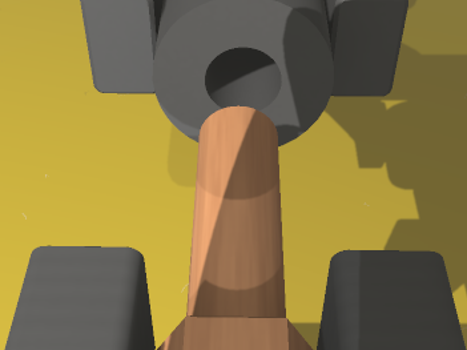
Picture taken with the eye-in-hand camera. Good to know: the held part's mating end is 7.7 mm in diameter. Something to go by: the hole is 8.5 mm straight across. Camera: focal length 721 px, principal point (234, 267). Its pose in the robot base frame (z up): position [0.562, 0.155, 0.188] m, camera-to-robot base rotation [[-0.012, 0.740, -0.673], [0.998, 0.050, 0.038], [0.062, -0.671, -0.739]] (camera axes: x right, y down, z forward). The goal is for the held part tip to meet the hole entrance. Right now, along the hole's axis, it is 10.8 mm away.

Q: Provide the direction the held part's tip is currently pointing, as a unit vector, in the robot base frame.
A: [-1.00, 0.00, 0.00]

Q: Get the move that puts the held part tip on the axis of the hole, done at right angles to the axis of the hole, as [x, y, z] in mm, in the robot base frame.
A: [0.0, 0.5, -1.3]

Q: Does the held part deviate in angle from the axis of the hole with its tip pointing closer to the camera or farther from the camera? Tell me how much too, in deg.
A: 0°

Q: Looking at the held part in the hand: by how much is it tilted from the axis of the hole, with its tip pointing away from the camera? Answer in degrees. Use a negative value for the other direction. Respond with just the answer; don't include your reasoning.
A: 0

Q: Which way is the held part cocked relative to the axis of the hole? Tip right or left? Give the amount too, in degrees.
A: 0°

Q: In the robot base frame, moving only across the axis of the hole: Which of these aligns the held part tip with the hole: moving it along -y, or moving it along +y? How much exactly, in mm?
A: +y, 0.5 mm

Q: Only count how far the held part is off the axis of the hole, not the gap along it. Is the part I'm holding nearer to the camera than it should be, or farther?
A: It's nearer than it should be.

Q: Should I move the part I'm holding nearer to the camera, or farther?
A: I should move it farther.

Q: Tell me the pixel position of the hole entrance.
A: (243, 81)

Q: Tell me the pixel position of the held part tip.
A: (238, 132)

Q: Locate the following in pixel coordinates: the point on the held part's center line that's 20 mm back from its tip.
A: (236, 288)

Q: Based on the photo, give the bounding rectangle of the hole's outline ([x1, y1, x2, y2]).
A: [204, 47, 281, 113]

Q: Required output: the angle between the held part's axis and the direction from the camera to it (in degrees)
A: 37°

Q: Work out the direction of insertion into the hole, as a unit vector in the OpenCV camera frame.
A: [0.01, -0.74, 0.67]

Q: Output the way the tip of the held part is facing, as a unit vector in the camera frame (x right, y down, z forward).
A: [0.01, -0.74, 0.67]

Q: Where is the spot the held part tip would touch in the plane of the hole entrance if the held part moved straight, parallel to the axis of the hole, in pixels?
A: (239, 71)

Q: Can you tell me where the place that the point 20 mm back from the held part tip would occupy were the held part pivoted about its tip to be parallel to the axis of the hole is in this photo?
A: (236, 287)

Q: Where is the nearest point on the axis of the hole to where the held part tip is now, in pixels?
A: (242, 143)

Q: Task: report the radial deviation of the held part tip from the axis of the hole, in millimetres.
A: 1.4 mm
